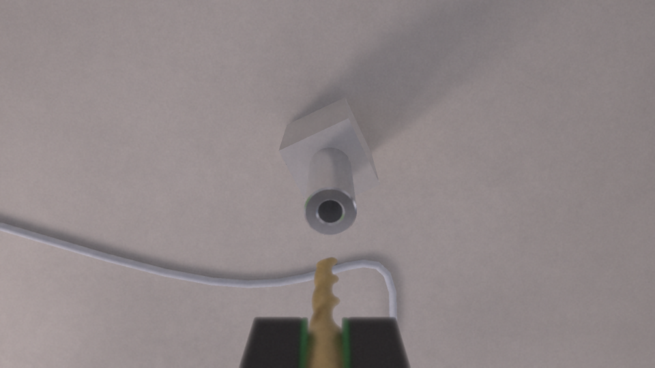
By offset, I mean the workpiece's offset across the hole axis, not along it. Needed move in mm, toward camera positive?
1.2 mm
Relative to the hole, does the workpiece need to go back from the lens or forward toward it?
Forward toward the lens, 1.2 mm.
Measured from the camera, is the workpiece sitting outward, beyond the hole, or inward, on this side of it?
Outward
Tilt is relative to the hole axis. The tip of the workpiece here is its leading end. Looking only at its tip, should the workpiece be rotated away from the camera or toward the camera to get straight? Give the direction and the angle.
Toward the camera, 13°
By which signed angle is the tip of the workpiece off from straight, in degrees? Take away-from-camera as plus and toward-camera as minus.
+13°
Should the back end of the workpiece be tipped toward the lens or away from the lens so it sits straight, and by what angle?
Away from the lens, 13°
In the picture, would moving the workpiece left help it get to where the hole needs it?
No
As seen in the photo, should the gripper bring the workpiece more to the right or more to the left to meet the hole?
It should bring it more to the right.
